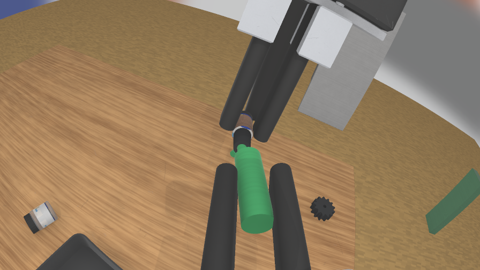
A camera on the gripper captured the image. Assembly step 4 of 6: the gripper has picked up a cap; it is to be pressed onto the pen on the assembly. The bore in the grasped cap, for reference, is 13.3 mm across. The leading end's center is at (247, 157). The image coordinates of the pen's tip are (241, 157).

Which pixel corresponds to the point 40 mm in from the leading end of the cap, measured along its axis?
(256, 211)
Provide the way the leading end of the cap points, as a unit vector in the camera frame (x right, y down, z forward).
[-0.09, -0.56, 0.82]
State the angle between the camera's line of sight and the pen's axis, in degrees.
36 degrees
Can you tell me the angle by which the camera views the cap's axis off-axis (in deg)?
40 degrees
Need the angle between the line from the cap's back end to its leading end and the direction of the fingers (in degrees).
7 degrees
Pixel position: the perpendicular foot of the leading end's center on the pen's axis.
(241, 162)
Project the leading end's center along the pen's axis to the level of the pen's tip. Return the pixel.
(247, 152)
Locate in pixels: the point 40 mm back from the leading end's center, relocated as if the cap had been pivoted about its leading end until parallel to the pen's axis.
(247, 207)
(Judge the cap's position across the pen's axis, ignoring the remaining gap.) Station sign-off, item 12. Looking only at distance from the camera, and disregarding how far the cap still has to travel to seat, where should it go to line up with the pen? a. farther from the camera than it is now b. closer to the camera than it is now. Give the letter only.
a
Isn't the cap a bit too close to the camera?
Yes
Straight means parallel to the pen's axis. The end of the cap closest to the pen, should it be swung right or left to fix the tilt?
It should be swung right.
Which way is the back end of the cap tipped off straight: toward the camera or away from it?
The back end is tipped away from the camera.
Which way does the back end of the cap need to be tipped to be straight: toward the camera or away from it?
The back end needs to be tipped toward the camera.
